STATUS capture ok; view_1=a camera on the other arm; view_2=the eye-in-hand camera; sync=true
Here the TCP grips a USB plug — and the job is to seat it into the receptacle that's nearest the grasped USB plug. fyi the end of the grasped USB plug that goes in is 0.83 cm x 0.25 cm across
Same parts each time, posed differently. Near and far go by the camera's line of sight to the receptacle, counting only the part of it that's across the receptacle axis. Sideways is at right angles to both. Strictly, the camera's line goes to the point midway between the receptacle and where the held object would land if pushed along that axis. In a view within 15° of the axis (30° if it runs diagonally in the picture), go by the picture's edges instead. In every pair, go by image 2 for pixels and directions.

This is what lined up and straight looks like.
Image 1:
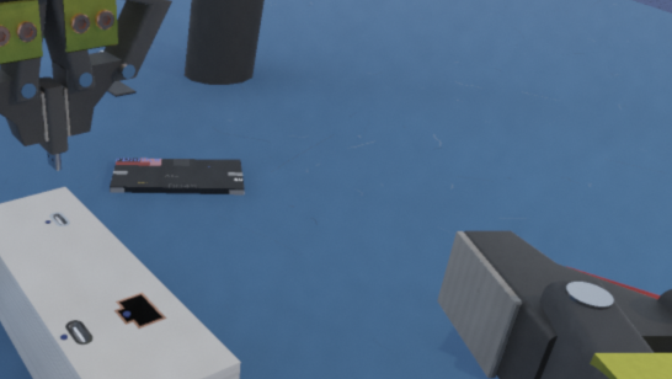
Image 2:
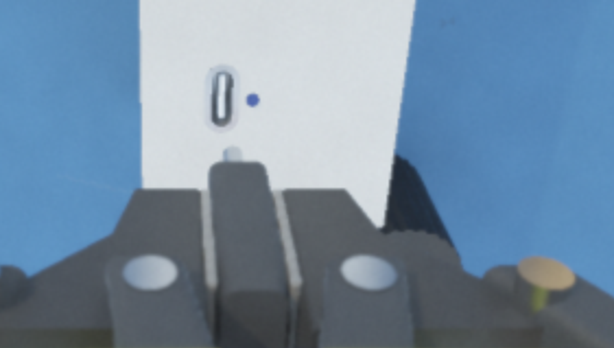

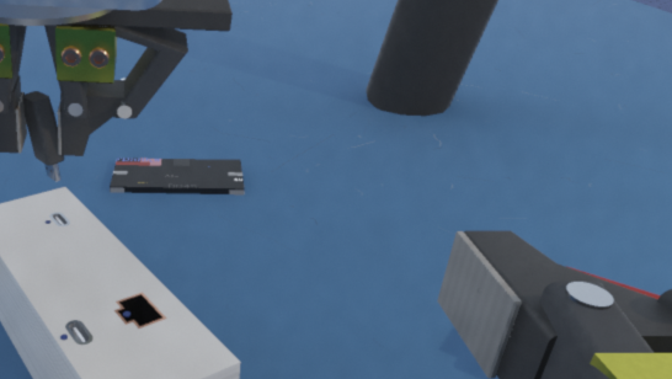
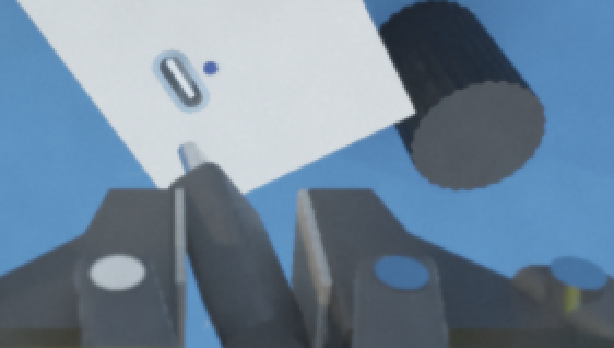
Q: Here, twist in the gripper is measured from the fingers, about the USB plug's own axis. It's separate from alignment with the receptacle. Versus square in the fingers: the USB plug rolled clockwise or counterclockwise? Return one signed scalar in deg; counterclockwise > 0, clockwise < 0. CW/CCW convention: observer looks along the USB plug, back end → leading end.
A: 31

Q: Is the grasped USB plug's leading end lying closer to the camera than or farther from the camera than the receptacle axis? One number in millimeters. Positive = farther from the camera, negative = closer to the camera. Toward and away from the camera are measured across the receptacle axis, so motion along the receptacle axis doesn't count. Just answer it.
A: 1.8

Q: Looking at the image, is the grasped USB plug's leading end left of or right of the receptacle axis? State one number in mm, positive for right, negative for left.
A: 0.6

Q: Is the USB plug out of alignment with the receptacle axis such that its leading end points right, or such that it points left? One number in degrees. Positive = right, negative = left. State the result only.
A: -7

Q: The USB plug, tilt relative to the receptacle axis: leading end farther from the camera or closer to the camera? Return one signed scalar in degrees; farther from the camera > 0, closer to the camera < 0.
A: -3

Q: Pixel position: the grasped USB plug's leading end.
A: (199, 163)

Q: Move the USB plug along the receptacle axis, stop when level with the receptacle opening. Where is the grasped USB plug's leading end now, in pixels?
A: (187, 92)

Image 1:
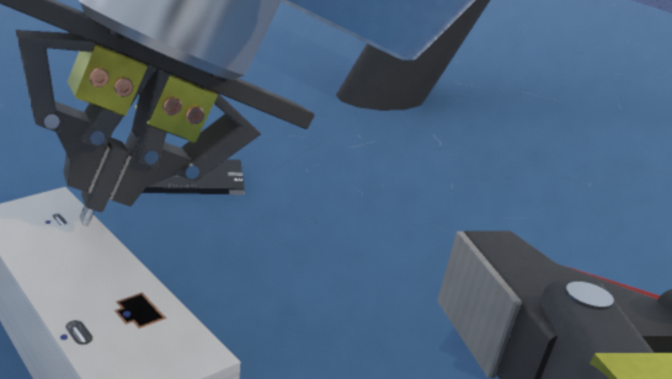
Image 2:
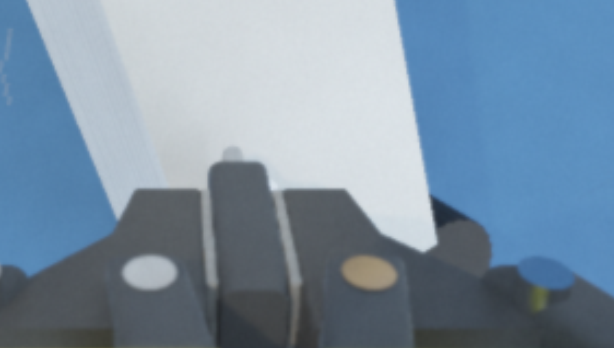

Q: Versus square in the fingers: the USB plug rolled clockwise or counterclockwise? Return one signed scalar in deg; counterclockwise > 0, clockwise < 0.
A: 0

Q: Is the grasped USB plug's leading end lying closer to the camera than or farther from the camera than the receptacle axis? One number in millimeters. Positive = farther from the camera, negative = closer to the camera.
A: -11.7

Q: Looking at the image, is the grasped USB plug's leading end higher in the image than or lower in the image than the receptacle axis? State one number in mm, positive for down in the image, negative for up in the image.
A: -1.2

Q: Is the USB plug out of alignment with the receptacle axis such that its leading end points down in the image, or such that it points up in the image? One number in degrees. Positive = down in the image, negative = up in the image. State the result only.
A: -22

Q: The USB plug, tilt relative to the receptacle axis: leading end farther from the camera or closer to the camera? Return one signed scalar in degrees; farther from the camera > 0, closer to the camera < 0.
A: 16

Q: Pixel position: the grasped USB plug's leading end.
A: (231, 174)

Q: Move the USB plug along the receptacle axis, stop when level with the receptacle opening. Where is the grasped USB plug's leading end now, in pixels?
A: (218, 164)

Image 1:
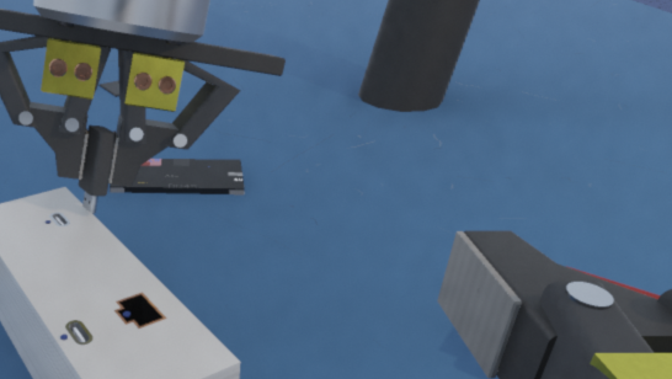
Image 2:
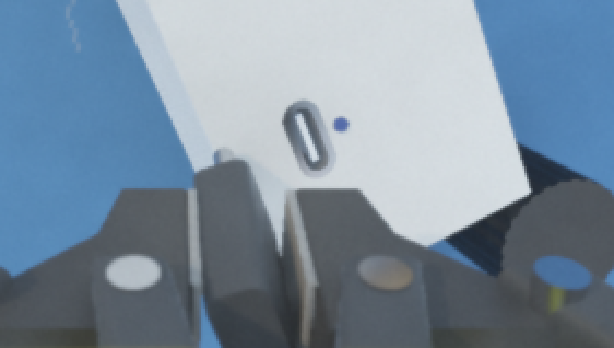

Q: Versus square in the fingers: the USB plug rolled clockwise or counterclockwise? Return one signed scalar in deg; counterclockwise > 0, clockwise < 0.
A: 20

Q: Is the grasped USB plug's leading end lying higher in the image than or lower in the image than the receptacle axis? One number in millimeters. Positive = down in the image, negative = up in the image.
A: 3.3

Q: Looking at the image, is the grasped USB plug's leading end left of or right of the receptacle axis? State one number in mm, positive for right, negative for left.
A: -10.4

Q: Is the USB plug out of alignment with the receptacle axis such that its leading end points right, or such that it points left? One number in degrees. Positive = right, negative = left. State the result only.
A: 12

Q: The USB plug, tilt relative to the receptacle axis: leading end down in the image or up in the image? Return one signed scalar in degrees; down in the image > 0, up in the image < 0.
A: -11

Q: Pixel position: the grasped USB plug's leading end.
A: (231, 174)

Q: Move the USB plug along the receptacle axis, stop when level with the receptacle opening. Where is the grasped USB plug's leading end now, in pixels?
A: (228, 171)
